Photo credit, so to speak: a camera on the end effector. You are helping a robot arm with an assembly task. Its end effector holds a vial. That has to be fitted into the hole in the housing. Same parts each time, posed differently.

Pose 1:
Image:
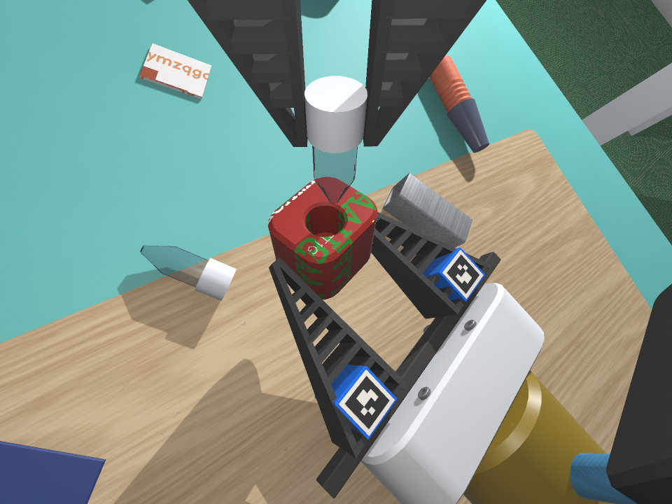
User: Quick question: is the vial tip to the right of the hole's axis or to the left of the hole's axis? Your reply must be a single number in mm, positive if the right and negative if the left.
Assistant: 3.3
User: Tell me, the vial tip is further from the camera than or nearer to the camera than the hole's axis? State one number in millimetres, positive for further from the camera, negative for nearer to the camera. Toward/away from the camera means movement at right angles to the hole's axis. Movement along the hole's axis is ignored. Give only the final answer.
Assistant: 3.2
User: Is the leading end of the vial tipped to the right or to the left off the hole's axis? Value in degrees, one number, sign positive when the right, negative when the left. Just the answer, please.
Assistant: 0
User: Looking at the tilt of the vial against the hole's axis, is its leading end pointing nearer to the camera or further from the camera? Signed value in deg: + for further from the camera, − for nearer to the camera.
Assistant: 0
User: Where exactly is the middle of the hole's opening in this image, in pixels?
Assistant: [324, 219]
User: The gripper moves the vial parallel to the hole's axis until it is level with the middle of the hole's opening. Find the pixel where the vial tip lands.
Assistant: [333, 212]
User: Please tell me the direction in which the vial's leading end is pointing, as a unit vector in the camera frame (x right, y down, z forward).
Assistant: [0.00, 0.57, 0.82]

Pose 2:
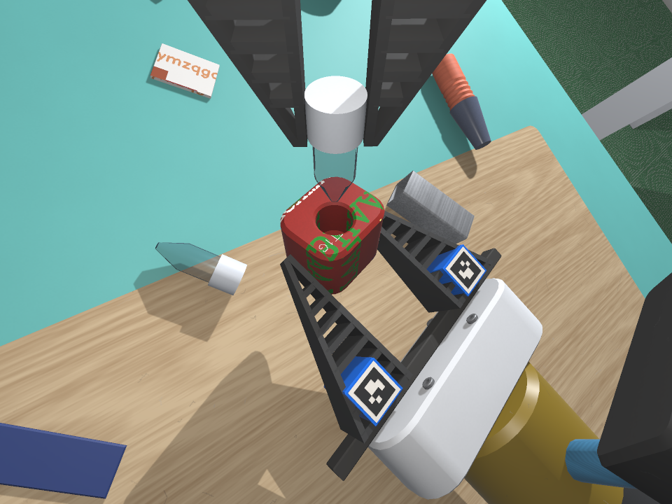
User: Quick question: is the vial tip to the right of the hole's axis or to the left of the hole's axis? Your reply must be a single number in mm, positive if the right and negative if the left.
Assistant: 0.0
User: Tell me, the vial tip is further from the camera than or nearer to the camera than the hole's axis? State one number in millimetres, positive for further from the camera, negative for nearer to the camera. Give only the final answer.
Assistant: 0.0
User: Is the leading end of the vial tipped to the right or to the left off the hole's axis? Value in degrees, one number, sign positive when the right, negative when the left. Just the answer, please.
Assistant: 0
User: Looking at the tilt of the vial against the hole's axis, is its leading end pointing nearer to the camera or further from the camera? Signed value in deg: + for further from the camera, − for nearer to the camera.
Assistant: 0
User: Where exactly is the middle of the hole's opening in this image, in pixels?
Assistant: [334, 218]
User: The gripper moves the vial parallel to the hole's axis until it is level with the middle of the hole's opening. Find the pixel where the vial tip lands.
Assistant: [334, 218]
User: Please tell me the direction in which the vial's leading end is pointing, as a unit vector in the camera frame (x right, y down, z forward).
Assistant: [0.00, 0.55, 0.84]

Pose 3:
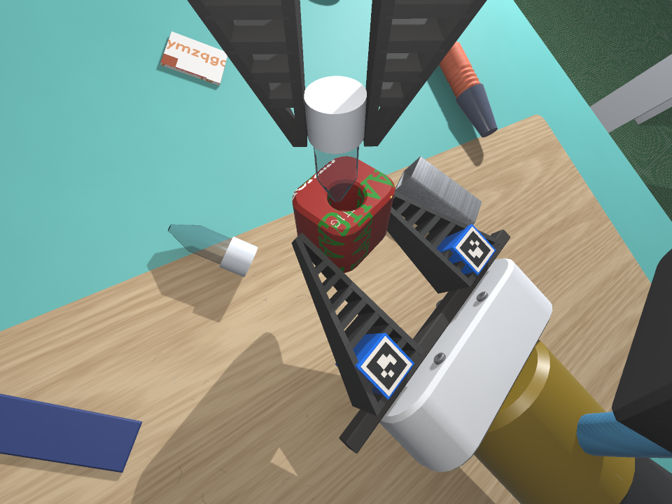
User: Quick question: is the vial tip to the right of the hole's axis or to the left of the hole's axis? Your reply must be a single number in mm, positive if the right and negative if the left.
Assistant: -3.0
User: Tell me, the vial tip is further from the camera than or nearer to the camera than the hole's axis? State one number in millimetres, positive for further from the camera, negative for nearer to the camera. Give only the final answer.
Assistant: -8.3
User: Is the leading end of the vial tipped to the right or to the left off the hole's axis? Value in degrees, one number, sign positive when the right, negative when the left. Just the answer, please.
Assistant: 1
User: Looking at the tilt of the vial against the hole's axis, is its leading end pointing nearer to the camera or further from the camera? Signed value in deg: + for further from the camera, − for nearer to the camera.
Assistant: 0
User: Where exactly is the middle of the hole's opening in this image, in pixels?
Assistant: [345, 195]
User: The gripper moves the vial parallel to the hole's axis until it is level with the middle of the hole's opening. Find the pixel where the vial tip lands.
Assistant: [337, 212]
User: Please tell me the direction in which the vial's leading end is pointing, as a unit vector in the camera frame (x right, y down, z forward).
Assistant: [0.03, 0.55, 0.84]

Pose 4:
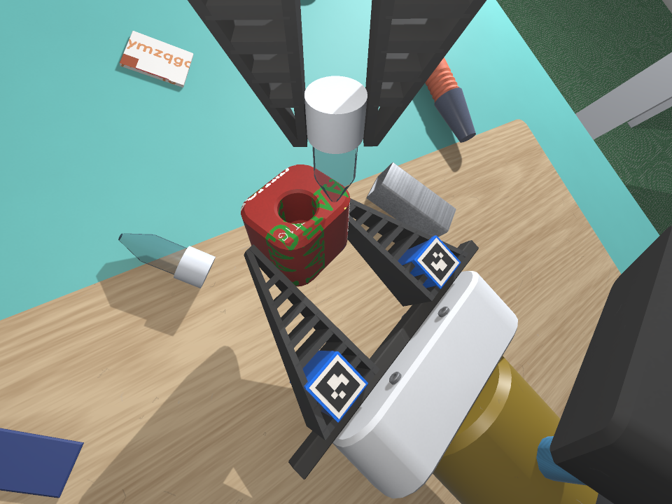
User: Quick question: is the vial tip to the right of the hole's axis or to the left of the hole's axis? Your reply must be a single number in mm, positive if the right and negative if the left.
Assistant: 13.4
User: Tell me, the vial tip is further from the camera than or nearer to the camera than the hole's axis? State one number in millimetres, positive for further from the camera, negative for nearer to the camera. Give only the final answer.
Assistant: -1.2
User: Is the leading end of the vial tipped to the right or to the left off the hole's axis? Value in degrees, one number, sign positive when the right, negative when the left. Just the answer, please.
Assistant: 0
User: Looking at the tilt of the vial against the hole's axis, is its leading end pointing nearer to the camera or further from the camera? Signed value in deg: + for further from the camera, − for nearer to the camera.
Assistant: 0
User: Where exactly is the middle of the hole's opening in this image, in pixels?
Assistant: [296, 206]
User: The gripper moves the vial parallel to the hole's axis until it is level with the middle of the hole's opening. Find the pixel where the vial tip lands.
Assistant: [334, 206]
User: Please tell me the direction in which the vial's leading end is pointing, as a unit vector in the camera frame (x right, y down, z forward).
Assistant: [0.00, 0.54, 0.84]

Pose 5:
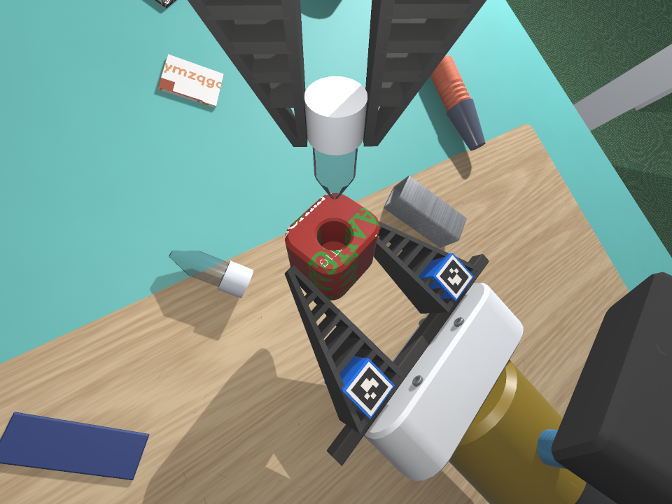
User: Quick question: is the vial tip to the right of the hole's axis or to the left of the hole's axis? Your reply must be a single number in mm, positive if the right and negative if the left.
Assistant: 0.0
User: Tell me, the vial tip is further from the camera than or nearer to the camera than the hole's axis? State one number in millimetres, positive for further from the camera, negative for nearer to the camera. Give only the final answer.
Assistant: 0.0
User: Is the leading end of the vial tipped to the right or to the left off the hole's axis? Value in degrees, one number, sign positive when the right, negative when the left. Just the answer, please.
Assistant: 0
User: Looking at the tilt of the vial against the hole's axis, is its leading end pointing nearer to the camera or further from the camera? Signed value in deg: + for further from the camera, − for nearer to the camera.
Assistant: 0
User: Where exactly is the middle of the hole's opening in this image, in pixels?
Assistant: [334, 234]
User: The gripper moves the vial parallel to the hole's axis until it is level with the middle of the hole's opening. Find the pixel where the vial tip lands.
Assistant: [334, 234]
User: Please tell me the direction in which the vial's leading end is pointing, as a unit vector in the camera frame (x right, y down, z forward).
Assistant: [0.00, 0.50, 0.86]

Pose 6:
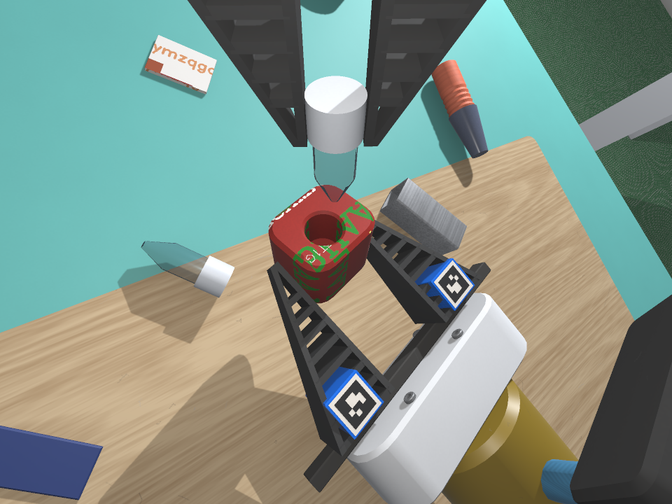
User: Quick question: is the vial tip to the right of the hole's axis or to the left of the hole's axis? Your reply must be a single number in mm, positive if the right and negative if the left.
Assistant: 3.4
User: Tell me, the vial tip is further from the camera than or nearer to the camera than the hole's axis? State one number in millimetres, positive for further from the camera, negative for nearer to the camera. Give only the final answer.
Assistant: 4.5
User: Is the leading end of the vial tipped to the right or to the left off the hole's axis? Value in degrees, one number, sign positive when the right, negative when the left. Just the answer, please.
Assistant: 2
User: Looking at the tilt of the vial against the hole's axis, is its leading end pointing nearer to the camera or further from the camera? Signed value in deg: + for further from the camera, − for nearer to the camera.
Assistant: -1
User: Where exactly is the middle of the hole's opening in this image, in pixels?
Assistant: [323, 227]
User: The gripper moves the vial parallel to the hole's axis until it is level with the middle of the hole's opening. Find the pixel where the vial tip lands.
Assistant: [333, 218]
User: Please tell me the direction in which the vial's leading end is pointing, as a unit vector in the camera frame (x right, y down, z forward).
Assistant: [0.00, 0.55, 0.84]

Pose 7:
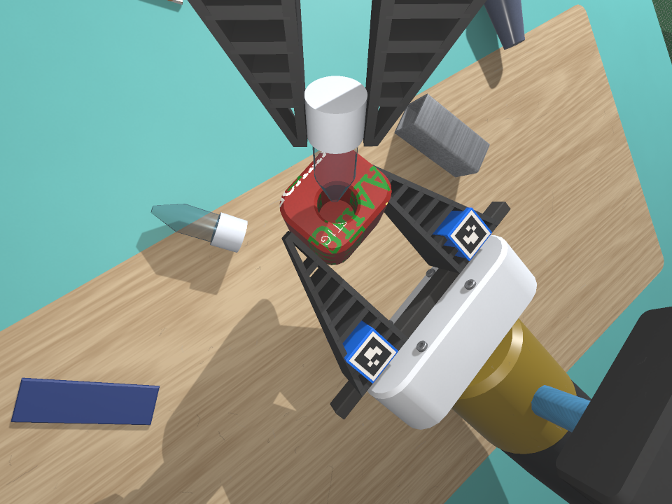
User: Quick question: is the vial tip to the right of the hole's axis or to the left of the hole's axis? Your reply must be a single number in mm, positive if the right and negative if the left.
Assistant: -1.0
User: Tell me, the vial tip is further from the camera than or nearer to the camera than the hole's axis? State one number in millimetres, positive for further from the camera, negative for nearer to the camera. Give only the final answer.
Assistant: 1.3
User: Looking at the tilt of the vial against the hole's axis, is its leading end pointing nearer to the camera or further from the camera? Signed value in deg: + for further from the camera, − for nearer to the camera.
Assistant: -22
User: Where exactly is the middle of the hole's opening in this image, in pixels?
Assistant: [337, 203]
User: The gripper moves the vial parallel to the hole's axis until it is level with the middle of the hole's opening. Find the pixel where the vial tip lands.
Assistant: [334, 199]
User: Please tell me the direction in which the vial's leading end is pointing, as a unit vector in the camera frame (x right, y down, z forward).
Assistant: [0.00, 0.55, 0.84]
